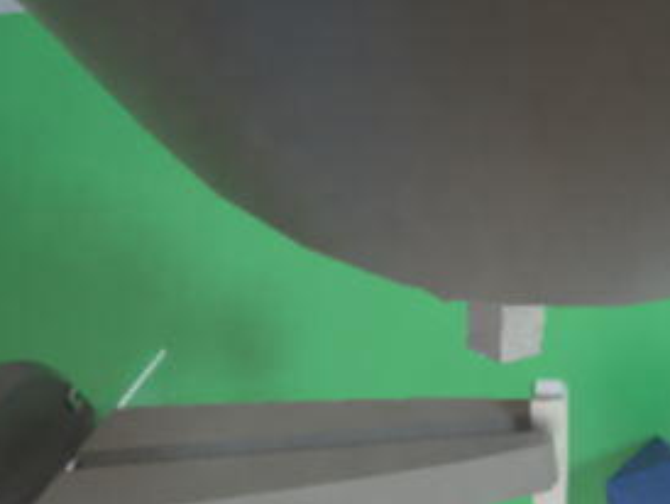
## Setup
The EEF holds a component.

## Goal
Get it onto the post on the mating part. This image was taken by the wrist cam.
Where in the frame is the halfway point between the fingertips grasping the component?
(507, 270)
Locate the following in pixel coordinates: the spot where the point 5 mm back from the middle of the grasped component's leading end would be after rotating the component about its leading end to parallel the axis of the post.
(504, 315)
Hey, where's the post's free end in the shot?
(548, 387)
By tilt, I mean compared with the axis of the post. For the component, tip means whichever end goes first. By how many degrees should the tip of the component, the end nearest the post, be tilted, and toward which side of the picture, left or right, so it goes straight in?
4° to the right
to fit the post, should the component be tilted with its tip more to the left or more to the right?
right
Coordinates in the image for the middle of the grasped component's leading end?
(505, 340)
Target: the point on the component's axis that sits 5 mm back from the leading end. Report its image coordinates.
(506, 317)
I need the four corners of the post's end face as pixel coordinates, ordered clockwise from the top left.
(533, 379), (563, 379), (563, 394), (533, 394)
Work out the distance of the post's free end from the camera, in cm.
15.4 cm
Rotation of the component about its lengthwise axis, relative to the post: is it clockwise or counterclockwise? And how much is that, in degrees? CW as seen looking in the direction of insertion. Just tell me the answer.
clockwise, 3 deg
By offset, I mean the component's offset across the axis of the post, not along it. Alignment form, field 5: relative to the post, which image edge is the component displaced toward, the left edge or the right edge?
Left edge
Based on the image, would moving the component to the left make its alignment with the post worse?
Yes
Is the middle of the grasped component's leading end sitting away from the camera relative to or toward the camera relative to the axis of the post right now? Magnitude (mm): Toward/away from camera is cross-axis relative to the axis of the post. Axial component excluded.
away, 4.9 mm
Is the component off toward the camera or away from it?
away
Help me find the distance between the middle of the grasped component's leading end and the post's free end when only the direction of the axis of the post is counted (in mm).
7.0 mm
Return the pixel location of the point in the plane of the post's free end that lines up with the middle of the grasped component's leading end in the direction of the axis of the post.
(506, 374)
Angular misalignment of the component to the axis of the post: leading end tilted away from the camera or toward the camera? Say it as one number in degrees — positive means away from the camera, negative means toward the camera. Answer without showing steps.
7
